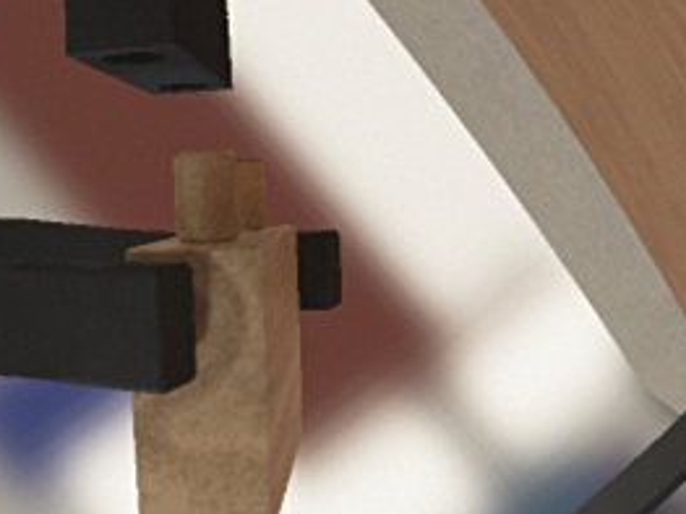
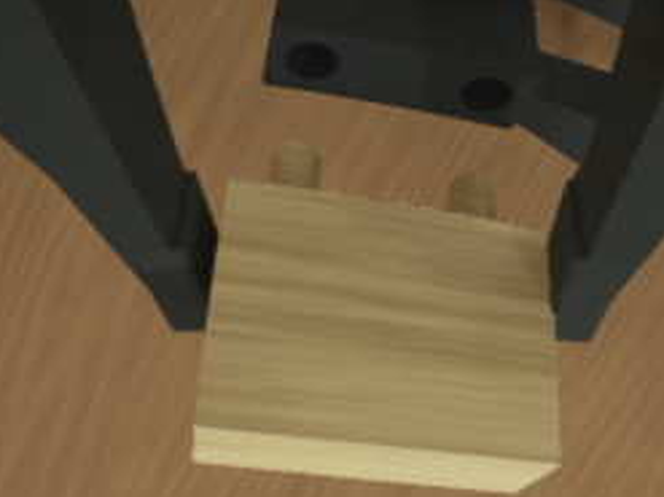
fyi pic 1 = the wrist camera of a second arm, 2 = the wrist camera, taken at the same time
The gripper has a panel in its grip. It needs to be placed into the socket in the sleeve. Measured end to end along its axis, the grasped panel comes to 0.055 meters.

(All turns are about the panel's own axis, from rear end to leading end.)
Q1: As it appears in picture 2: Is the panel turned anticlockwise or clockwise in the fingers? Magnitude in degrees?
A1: 15 deg clockwise
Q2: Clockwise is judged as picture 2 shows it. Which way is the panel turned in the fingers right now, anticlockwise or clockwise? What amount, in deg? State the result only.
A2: 15 deg clockwise
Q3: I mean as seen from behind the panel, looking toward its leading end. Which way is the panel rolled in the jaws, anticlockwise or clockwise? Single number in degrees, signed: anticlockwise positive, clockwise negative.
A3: -15
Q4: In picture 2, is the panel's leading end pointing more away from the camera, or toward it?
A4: Away
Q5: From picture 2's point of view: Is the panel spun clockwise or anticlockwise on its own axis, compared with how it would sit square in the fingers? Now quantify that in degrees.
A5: 15 deg clockwise
